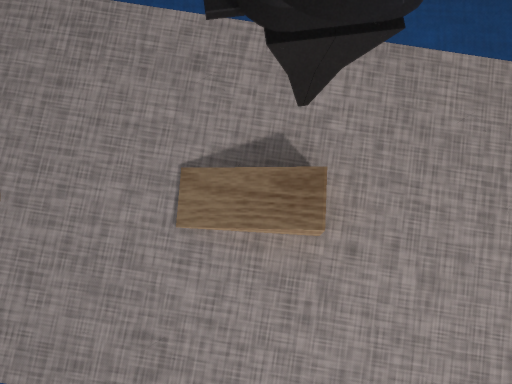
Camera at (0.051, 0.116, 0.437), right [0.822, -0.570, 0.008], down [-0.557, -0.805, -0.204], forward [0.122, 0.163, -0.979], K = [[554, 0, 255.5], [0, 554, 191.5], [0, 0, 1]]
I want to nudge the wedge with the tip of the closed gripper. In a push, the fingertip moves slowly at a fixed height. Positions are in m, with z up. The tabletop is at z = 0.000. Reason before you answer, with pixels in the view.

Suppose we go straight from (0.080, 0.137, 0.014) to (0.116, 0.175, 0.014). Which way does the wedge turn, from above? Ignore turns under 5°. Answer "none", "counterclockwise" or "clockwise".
Center of mass: (270, 200)
Path: (267, 262) to (277, 195)
Looking along the push, its line passes 0.005 m right of the center of mass.
Pushing on the right turns it counterclockwise.
Answer: counterclockwise
